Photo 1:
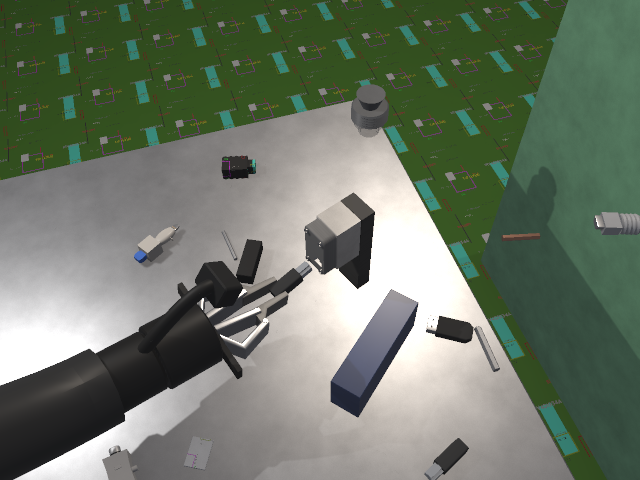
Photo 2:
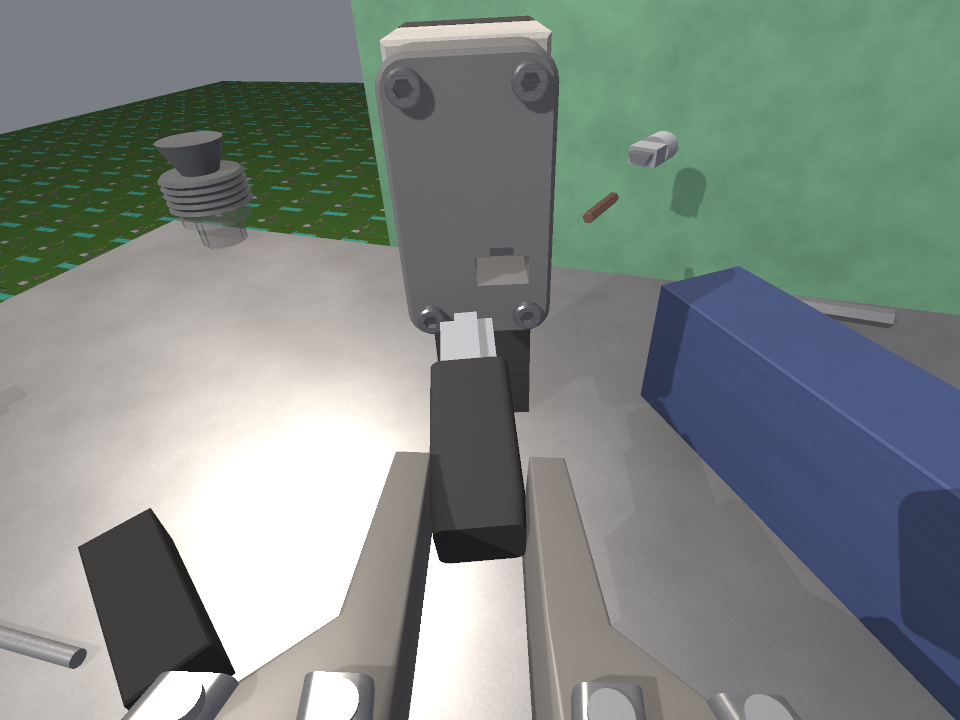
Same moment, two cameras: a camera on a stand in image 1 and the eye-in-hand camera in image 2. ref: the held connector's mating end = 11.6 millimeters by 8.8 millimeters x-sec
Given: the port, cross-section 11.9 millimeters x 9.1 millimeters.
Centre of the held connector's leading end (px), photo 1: (308, 265)
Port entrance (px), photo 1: (317, 261)
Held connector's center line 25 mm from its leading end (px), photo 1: (291, 280)
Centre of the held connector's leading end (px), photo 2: (467, 329)
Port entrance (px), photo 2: (502, 271)
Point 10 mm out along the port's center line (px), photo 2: (504, 293)
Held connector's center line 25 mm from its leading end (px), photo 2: (472, 417)
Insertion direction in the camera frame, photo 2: [-0.02, -0.60, 0.80]
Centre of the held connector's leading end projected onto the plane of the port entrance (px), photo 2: (467, 315)
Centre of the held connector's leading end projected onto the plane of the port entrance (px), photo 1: (313, 262)
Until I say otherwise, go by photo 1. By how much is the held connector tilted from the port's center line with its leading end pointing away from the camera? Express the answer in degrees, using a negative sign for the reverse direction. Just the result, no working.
-7
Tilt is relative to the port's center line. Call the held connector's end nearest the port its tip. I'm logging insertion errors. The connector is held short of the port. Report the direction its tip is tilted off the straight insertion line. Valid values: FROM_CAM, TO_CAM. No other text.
TO_CAM
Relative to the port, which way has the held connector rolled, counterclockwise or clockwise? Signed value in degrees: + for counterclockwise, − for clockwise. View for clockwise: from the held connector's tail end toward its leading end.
1
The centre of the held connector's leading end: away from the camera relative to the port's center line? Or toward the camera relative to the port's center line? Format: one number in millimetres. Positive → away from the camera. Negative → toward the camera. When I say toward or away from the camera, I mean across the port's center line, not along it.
14.0
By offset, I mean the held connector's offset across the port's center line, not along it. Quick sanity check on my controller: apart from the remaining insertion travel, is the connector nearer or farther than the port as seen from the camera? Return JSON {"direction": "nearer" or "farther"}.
{"direction": "farther"}
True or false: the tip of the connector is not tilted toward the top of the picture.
False
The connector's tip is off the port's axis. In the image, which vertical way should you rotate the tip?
Down
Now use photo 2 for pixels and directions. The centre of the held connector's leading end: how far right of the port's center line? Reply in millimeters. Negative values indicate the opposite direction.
-8.6
